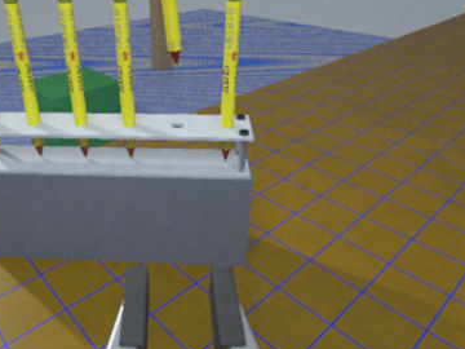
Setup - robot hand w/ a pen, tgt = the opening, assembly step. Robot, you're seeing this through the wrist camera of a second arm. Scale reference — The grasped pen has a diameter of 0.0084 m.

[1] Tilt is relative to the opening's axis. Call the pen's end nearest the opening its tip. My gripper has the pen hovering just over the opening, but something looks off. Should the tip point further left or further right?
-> Further left.
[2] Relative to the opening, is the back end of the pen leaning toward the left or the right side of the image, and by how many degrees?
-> Toward the left side, 5.8 degrees
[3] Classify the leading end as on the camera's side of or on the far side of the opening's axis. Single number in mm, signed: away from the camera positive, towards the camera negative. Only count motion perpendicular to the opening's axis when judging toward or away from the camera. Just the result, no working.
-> 0
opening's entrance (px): [177, 125]
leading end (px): [177, 67]
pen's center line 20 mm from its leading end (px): [173, 35]
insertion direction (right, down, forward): [0.02, 0.88, 0.47]
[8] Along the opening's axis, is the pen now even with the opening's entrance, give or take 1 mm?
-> no
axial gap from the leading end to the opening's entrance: 39 mm
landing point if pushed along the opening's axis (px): [177, 125]
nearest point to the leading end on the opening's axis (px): [177, 67]
